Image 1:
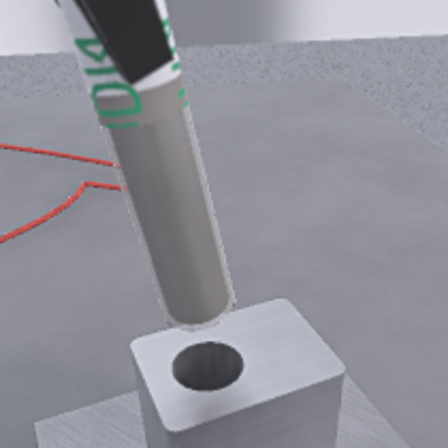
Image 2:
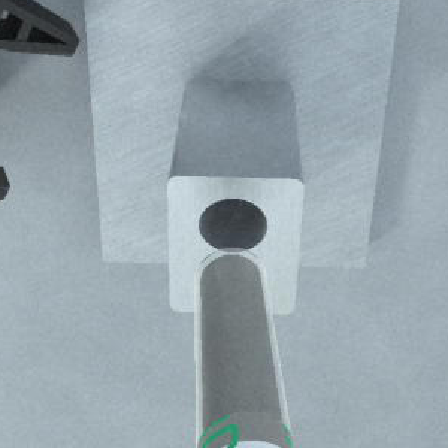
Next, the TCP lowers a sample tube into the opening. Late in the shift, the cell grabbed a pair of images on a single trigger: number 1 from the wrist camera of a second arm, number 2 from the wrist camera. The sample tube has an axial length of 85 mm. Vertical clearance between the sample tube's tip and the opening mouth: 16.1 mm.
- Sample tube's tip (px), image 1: x=200, y=310
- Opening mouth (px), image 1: x=207, y=365
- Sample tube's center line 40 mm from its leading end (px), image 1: x=147, y=125
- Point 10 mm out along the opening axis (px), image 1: x=205, y=331
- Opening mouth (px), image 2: x=233, y=225
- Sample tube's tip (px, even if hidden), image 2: x=230, y=275
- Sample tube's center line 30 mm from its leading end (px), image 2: x=239, y=386
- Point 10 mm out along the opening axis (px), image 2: x=231, y=257
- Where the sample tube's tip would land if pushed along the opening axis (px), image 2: x=232, y=223
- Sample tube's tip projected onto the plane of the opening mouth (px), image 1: x=204, y=366
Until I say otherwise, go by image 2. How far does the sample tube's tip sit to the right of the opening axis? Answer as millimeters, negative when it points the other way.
0
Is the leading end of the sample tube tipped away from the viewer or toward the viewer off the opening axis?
Away
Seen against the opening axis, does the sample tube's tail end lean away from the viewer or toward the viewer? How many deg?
Toward, 9°
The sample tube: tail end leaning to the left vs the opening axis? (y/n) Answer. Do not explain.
No
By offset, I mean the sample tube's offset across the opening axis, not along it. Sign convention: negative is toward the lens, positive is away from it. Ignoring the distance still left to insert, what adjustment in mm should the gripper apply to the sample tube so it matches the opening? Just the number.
1
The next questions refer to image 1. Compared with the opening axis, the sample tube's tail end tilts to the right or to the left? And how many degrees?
Left, 10°
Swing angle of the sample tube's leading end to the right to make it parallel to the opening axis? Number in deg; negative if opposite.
-10
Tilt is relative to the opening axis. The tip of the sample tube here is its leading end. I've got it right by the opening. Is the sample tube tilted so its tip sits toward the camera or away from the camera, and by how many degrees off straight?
Tip toward the camera, 2°
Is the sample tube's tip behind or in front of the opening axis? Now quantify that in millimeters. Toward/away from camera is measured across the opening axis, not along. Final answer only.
0 mm
